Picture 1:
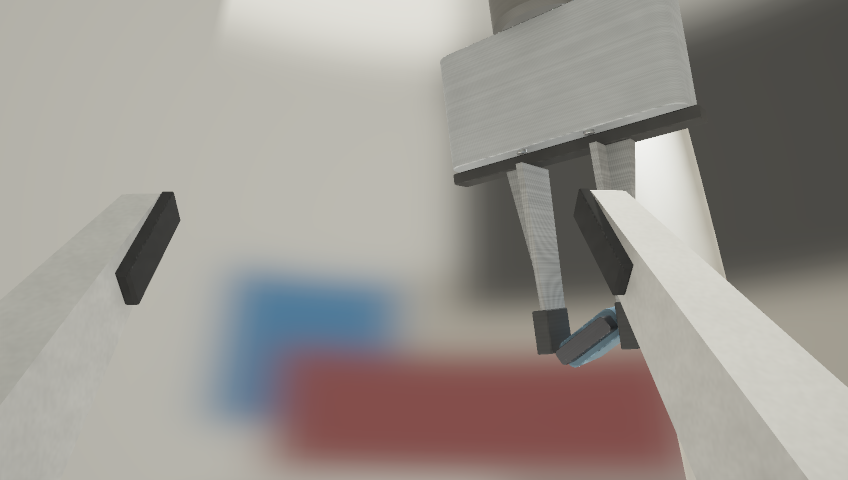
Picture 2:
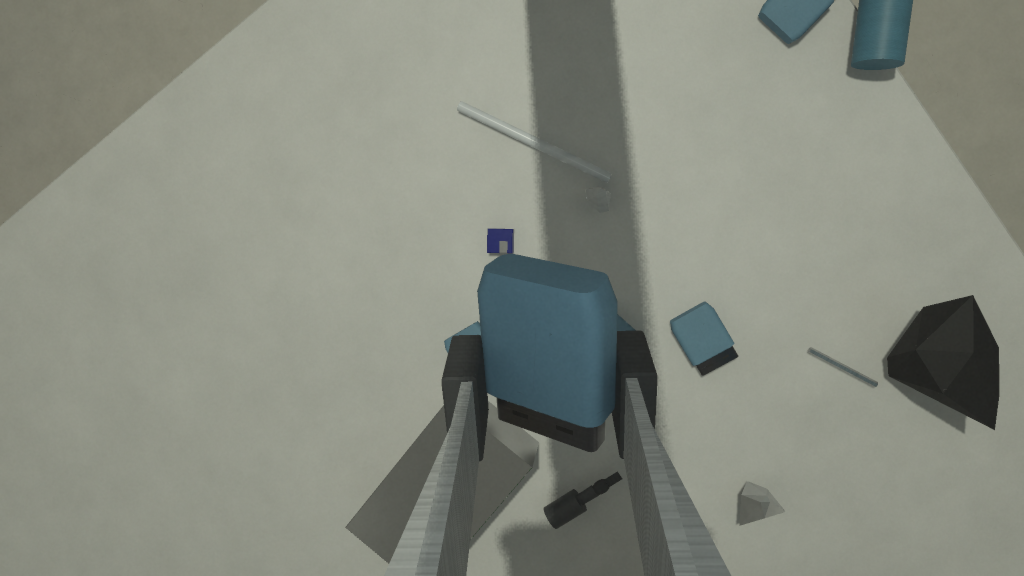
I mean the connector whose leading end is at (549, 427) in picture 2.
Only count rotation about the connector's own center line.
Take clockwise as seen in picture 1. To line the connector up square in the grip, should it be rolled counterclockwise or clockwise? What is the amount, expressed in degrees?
30° clockwise
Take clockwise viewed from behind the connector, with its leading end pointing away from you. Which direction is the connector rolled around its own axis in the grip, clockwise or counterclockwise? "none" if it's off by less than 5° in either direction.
Clockwise
